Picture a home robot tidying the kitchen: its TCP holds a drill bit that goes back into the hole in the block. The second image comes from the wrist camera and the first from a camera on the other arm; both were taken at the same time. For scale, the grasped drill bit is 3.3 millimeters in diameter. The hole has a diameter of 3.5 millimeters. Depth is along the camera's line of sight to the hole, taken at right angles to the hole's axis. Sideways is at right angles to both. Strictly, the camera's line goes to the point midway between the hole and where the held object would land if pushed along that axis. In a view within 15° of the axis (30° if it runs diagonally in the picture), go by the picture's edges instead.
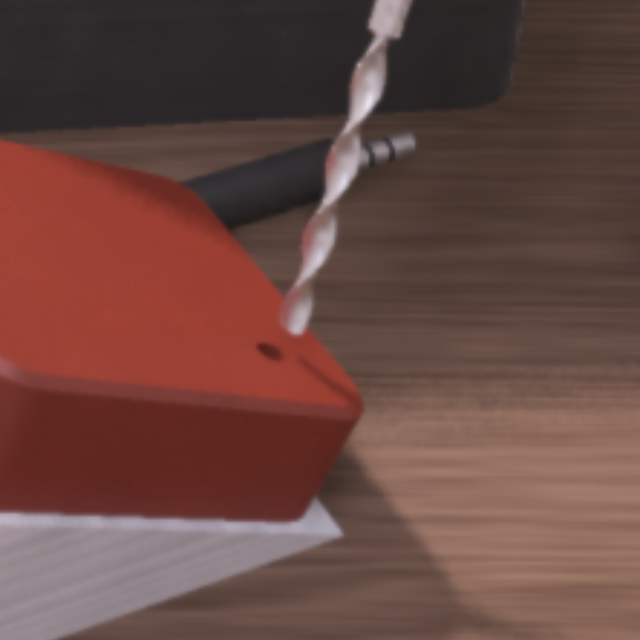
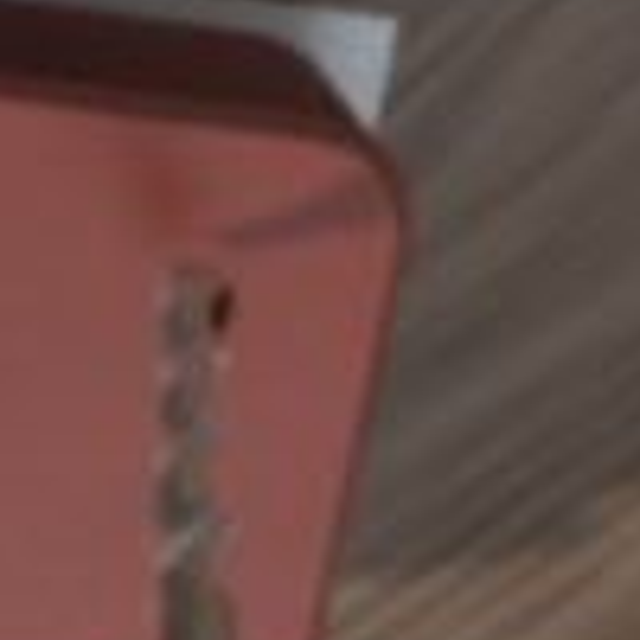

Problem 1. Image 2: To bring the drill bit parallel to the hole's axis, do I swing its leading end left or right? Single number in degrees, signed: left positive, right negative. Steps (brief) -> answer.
Leading end at (192, 278)
30 mm back along its center line: (192, 595)
If it were straight, that would be at (351, 581)
The difference has a component of 147.3 px left
At about 27.37 px/mm, that's 147.3 / 27.37 = 5.4 mm
Its rear end leans asin(5.4 / 30) = 10° that way, so its leading end points right
Answer: 10
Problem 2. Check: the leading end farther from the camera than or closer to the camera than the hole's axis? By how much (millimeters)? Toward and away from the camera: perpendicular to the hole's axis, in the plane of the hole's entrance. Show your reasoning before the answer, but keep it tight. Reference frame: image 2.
Image 2: leading end at (192, 278), hole at (202, 306)
Image 1: leading end at (290, 328), hole at (271, 352)
Let g be the gap along the axis, d the offset away from image 2's camera, and s the offset to the right in image 2
s ≈ 0.2 mm
In image 2 it looks -1.4 mm out along the axis: 0.43 g + 0.91 d = -1.4
In image 1 it looks 3.1 mm out along the axis: 0.91 g - 0.4 d - 0.08 s = 3.1
Solving: g = 2.3 mm, d = -2.6 mm
Answer: Closer, 2.6 mm
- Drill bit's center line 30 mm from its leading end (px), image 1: (378, 47)
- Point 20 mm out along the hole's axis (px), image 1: (355, 186)
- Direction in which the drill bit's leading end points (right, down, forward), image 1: [-0.28, 0.88, 0.38]
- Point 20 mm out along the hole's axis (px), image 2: (299, 490)
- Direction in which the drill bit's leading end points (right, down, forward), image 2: [0.00, -0.22, 0.97]
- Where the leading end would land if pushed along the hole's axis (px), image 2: (182, 260)
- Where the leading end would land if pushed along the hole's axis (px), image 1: (281, 346)
